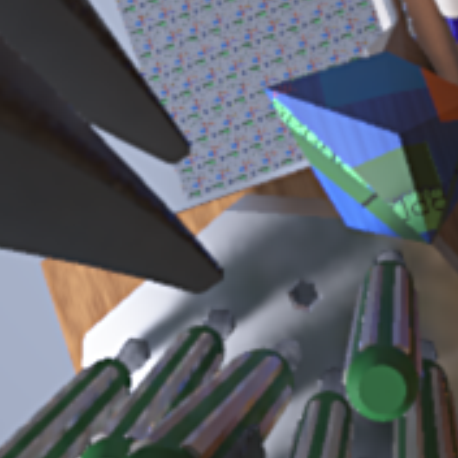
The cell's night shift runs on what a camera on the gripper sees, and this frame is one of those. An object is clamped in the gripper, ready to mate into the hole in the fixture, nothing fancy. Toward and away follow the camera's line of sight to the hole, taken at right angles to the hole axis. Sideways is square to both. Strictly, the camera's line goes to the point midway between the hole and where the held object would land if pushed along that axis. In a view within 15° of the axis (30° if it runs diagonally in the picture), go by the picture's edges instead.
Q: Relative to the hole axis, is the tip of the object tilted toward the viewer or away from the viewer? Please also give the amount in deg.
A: Away, 9 deg
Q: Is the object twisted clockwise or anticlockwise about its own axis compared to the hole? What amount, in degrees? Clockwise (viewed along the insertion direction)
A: Clockwise, 3 deg
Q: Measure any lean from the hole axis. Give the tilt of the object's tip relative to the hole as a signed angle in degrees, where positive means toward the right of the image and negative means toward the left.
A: +5°
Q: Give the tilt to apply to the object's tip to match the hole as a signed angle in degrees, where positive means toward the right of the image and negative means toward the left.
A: -5°
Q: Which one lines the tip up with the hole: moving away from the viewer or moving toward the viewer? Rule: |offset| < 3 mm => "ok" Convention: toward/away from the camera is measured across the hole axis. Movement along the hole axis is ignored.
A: ok
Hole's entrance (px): [304, 294]
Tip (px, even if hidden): [287, 353]
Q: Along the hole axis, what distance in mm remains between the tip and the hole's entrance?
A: Hard to tell from this far: roughly 28 to 56 mm. A closer look would help.
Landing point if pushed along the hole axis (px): [307, 303]
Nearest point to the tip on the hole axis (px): [283, 343]
